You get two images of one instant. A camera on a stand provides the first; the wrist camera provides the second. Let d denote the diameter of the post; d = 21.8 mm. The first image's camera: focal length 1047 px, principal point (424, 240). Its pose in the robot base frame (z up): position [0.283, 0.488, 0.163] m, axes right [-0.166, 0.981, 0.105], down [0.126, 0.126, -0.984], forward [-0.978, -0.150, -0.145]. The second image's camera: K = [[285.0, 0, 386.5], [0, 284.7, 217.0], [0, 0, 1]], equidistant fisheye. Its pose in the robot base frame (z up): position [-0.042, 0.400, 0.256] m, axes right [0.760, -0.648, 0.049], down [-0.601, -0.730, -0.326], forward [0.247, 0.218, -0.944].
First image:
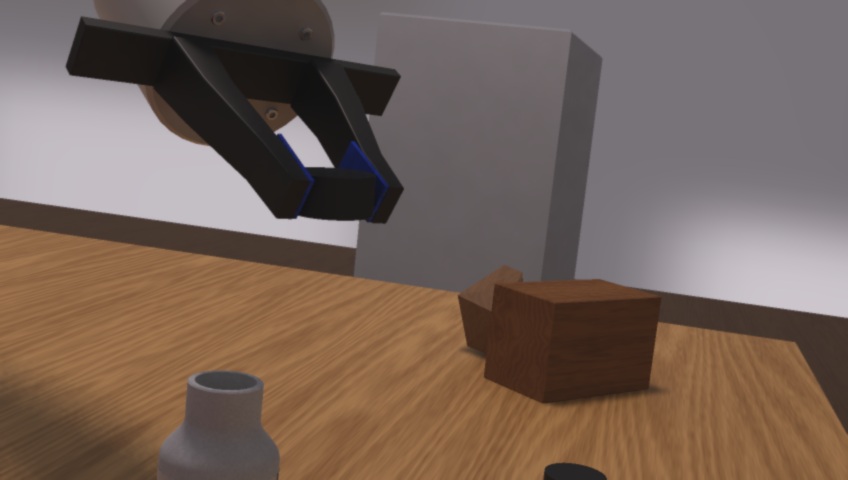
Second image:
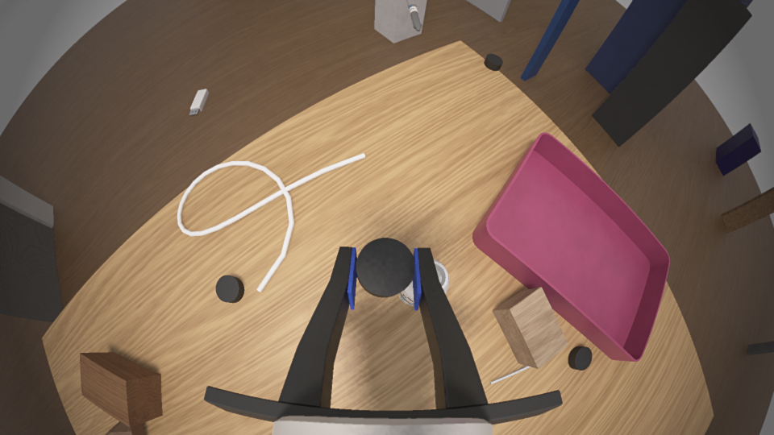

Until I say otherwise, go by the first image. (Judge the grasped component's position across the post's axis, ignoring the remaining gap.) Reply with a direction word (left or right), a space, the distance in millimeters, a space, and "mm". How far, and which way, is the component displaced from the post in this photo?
right 26.5 mm
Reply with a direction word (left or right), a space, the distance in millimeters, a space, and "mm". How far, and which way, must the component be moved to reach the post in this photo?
left 26.5 mm
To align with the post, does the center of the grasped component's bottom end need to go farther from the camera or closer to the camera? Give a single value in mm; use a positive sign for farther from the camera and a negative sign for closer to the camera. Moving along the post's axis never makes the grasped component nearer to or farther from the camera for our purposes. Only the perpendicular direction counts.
-20.7
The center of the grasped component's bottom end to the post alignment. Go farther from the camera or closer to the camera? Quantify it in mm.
20.7 mm closer
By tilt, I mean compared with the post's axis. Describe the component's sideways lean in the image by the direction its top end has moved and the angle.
Left, 2°
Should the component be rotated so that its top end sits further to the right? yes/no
yes
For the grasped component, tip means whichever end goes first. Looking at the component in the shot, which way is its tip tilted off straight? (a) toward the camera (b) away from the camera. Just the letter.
b
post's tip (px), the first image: (226, 380)
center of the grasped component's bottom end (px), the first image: (331, 213)
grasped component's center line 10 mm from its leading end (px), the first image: (333, 181)
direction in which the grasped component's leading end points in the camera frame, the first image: [-0.07, 0.98, 0.18]
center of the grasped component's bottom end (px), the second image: (383, 270)
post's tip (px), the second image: (432, 277)
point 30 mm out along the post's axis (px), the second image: (443, 270)
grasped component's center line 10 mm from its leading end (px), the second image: (385, 267)
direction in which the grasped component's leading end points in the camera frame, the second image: [-0.09, 0.33, 0.94]
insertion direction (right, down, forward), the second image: [-0.05, 0.33, 0.94]
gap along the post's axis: 48.4 mm
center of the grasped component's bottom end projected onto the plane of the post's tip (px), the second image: (380, 281)
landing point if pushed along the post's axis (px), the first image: (317, 367)
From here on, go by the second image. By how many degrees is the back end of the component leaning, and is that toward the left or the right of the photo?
2°, toward the right.
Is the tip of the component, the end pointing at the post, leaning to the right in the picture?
No
